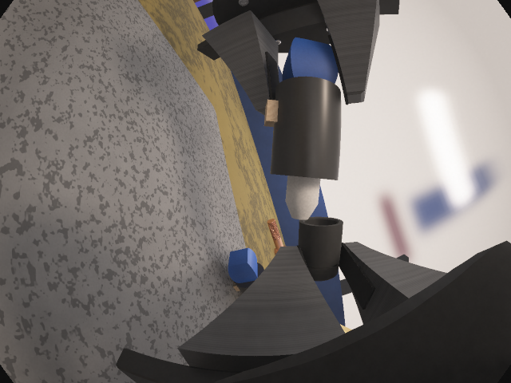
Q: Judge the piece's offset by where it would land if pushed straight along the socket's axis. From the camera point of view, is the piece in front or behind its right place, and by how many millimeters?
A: In front, 5.3 mm
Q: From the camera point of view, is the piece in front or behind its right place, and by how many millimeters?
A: In front, 5.3 mm
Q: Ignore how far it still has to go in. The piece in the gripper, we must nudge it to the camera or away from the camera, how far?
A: Away from the camera, 5.3 mm.
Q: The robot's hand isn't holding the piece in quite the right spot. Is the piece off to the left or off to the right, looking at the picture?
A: It's off to the left.
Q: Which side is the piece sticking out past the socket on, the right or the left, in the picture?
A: left
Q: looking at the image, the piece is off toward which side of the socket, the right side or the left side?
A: the left side
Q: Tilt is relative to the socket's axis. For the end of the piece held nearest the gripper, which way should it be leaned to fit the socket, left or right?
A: left
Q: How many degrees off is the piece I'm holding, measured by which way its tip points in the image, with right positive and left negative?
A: -5°
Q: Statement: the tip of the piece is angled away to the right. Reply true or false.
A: false
